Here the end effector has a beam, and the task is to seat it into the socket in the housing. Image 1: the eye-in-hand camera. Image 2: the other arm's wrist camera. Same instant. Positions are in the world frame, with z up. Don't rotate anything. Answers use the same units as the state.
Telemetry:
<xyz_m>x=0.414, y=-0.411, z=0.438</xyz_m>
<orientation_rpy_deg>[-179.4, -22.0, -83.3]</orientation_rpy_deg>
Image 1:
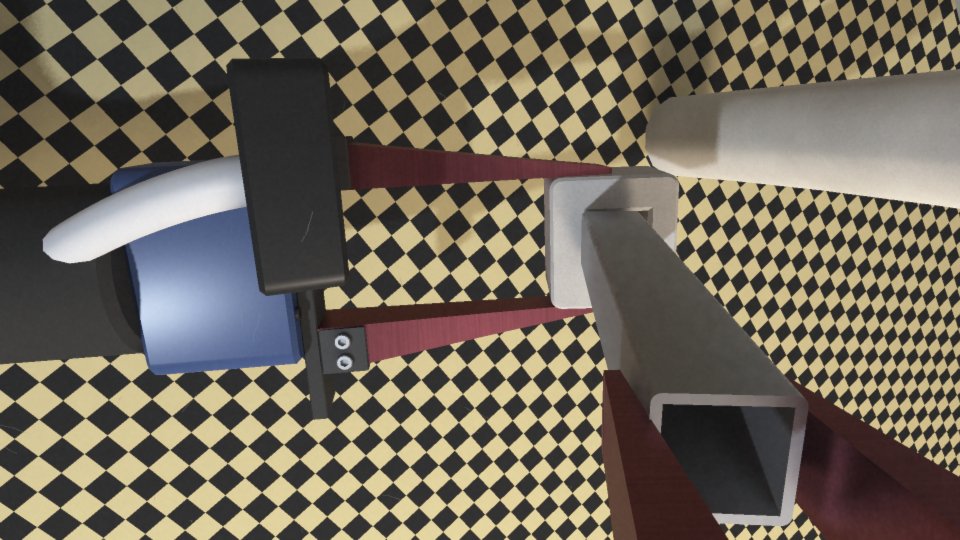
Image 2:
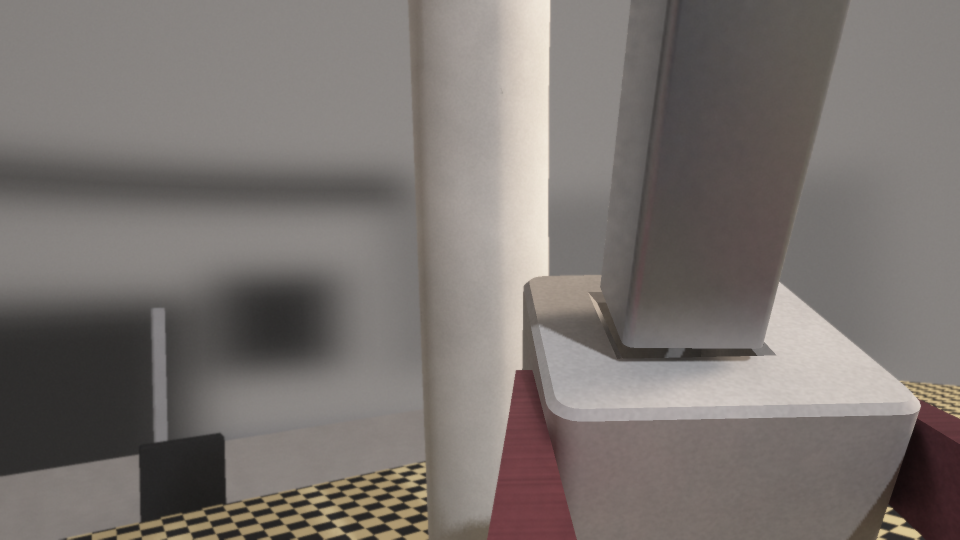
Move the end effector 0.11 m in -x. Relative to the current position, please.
x=-0.110, y=0.000, z=0.000
